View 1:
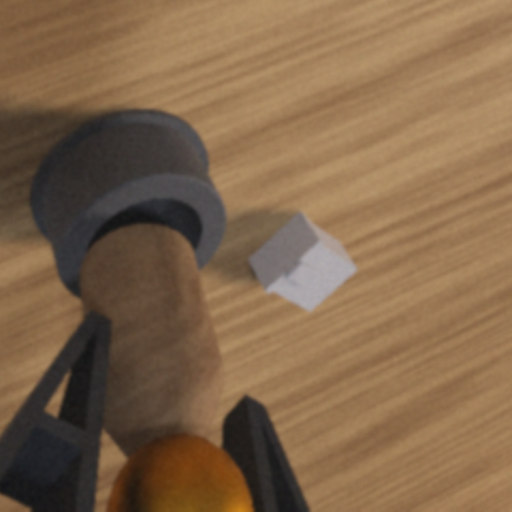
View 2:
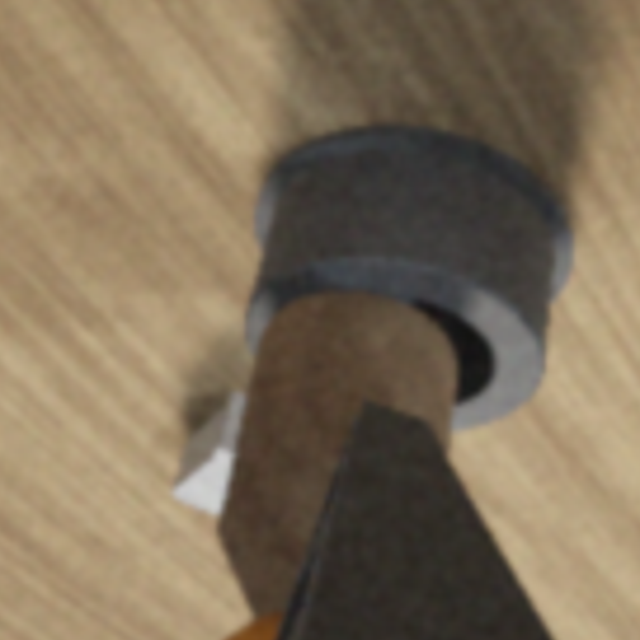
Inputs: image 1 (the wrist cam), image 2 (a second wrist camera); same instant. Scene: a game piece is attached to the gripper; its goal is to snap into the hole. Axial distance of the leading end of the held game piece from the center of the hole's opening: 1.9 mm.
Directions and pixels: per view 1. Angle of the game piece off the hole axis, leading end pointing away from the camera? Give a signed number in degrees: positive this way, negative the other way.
+8
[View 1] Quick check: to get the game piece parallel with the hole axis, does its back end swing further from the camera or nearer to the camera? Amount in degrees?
8° further
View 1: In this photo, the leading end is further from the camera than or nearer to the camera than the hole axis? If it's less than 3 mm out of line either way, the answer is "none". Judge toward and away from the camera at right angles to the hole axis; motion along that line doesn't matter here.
none
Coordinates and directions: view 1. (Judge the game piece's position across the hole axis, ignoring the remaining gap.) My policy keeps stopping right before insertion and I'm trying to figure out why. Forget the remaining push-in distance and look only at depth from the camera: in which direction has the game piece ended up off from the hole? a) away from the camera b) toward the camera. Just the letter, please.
a
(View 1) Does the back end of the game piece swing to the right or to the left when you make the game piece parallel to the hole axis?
right
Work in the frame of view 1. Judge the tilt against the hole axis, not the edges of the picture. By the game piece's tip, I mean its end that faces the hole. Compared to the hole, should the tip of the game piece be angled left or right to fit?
Left.
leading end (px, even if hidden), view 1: (137, 267)
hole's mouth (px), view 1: (145, 245)
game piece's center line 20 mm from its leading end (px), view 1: (154, 367)
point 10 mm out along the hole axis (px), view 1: (163, 291)
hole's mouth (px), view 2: (392, 356)
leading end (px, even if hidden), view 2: (356, 360)
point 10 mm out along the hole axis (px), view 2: (377, 439)
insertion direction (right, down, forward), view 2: [0.11, -0.68, 0.73]
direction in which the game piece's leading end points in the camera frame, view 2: [0.04, -0.54, 0.84]
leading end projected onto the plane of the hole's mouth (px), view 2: (359, 345)
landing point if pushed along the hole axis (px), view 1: (134, 259)
